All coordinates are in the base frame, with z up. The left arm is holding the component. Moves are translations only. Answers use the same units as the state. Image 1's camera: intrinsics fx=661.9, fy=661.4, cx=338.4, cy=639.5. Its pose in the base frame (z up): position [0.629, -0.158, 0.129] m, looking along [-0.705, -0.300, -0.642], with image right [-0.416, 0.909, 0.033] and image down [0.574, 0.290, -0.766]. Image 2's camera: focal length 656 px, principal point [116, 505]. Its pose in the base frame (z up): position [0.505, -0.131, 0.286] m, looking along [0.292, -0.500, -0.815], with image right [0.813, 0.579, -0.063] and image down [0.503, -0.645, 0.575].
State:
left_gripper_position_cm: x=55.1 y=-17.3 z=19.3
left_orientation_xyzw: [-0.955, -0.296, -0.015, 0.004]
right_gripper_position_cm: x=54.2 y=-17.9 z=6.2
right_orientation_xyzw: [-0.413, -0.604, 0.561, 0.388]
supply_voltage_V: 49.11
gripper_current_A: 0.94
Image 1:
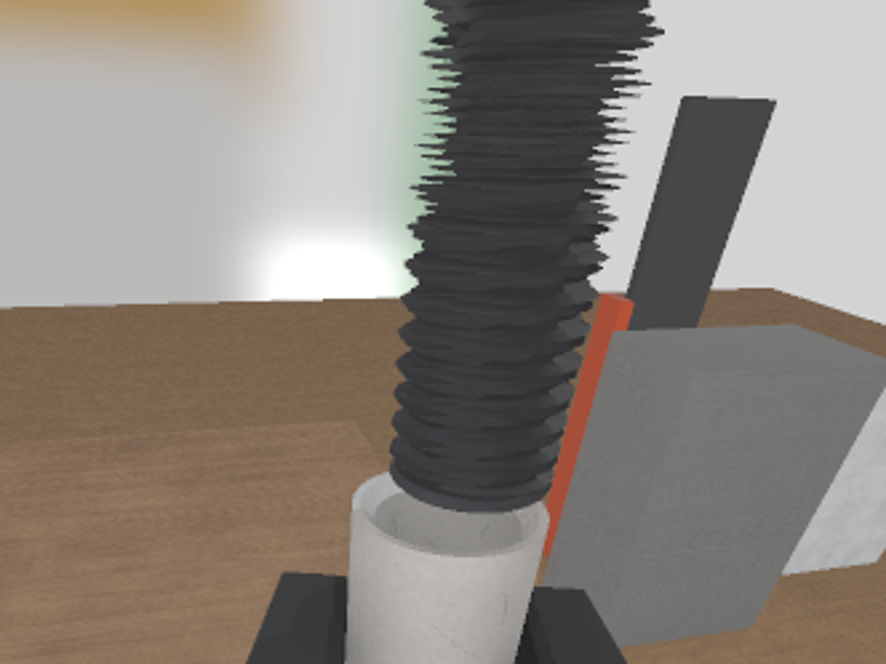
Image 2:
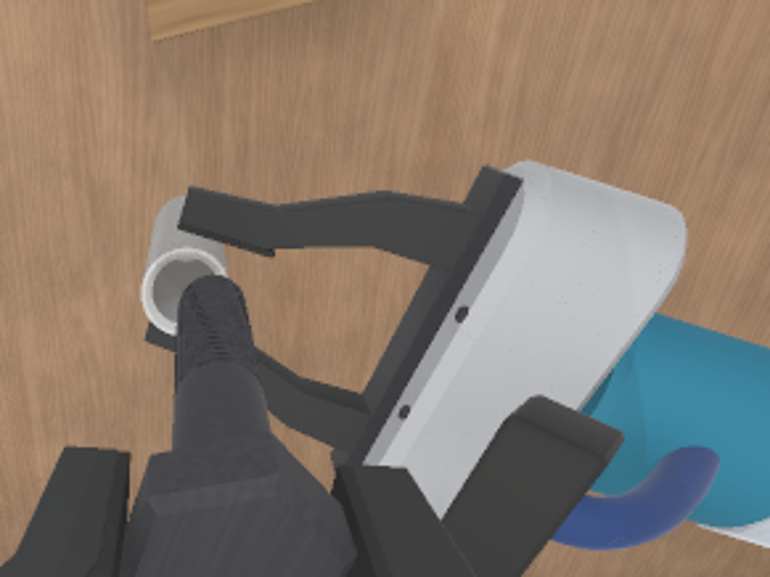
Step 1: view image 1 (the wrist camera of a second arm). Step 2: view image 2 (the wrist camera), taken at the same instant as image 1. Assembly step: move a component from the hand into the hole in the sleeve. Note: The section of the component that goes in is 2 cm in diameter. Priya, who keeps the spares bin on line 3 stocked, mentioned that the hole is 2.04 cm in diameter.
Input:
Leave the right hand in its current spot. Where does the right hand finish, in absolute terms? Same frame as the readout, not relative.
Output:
x=54.2 y=-17.9 z=6.2
